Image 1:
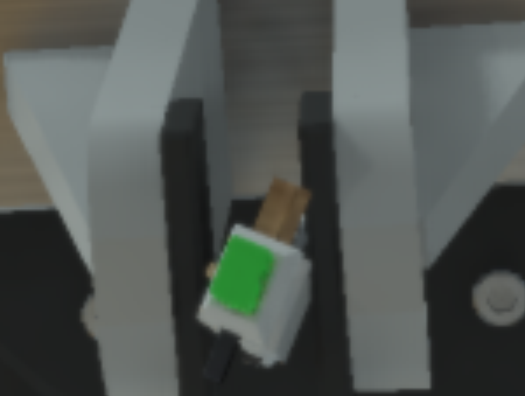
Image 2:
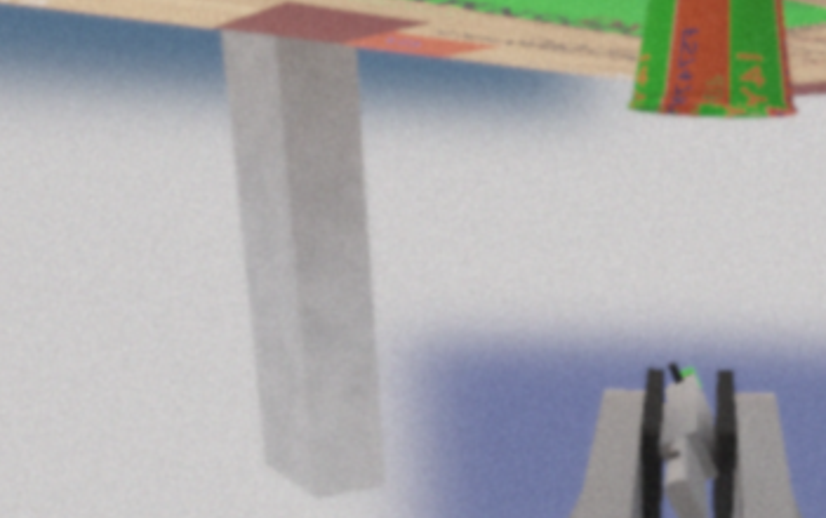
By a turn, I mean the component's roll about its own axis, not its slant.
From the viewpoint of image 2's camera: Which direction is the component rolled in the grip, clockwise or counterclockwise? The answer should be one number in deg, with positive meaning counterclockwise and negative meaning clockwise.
26
